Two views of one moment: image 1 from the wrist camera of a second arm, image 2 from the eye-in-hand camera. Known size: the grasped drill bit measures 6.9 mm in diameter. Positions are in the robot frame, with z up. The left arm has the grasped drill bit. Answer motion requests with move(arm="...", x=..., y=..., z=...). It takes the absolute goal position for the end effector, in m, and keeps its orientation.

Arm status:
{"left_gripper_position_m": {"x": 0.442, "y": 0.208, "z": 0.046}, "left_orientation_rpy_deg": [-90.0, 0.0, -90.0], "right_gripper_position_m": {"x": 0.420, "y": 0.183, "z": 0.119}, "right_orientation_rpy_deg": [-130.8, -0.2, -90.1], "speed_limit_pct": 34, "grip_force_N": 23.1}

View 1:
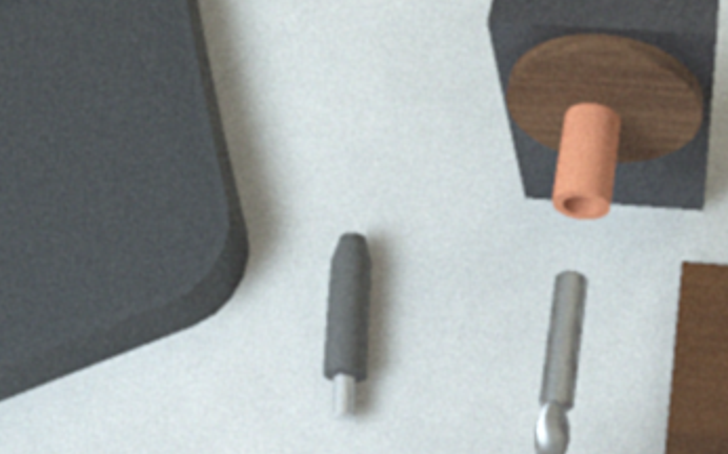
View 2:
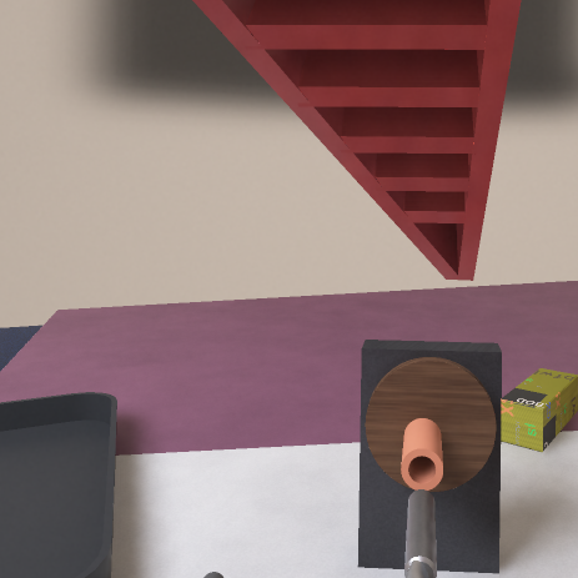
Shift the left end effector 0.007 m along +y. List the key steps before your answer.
Now at {"x": 0.442, "y": 0.208, "z": 0.046}
Move by {"x": 0.000, "y": 0.007, "z": 0.000}
x: 0.442 + 0.000 = 0.442
y: 0.208 + 0.007 = 0.215
z: 0.046 + 0.000 = 0.046
So: move(arm="left", x=0.442, y=0.215, z=0.046)
